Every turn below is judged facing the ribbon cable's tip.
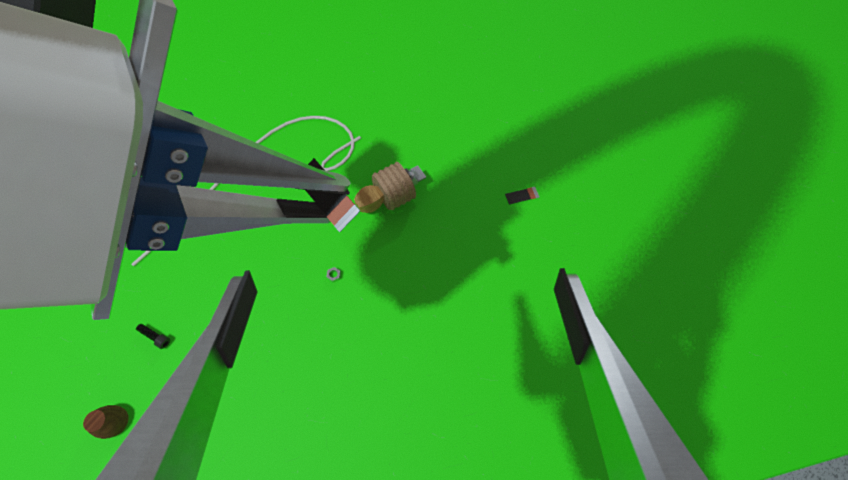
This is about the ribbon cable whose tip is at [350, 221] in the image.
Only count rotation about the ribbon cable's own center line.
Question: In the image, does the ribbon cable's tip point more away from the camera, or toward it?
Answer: Toward
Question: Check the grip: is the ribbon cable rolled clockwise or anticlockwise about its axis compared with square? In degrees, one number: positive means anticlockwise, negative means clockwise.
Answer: -20
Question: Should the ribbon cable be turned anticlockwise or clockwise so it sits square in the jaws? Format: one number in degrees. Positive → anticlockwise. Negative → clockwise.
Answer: 20
